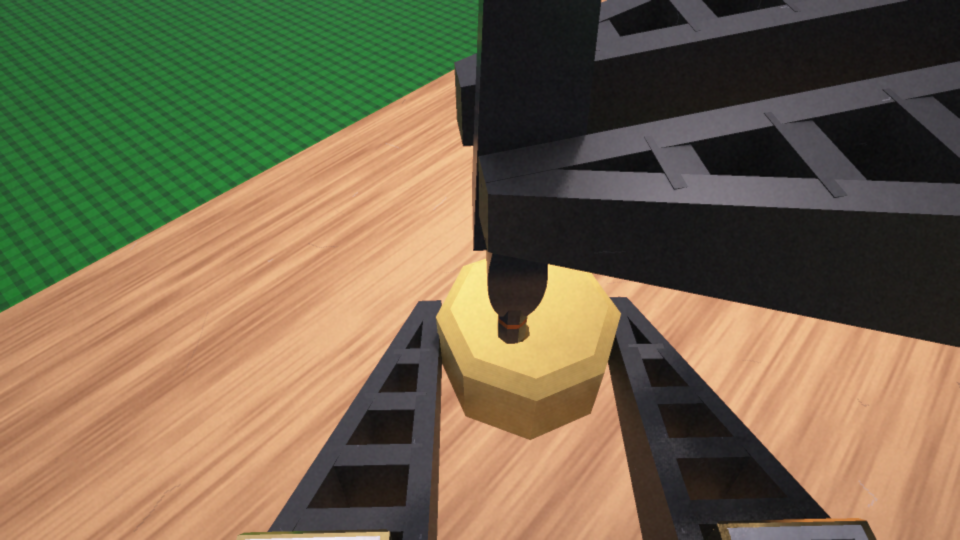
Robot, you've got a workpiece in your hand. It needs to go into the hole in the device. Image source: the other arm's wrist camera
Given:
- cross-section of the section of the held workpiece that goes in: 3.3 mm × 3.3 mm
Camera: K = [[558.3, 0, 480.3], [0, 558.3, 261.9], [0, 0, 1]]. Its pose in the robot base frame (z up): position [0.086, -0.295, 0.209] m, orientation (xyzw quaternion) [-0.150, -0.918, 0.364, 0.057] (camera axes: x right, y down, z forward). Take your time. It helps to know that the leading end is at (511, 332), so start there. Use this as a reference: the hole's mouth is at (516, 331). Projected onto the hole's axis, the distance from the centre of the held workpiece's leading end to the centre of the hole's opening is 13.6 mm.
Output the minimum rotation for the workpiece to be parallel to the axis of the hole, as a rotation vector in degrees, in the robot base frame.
[0, 0, 0]
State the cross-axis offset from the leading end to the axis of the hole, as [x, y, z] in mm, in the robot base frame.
[-4.4, -8.1, 0.5]
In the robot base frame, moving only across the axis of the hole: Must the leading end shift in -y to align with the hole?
Yes
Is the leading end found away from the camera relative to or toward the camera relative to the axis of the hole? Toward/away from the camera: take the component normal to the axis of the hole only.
Toward
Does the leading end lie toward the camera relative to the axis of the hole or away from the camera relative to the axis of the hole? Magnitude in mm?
Toward, 9.2 mm
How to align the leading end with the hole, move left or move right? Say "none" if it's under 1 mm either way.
none
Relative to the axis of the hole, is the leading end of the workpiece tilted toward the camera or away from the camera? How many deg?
Toward, 0.3°
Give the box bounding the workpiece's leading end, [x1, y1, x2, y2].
[497, 321, 525, 344]
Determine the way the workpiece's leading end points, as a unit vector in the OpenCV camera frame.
[0.00, 0.65, 0.76]
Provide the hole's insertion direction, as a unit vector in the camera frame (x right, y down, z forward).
[0.00, 0.64, 0.76]
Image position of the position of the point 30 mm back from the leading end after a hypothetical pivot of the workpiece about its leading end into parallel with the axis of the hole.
(525, 127)
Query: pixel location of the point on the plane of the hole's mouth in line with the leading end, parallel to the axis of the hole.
(507, 386)
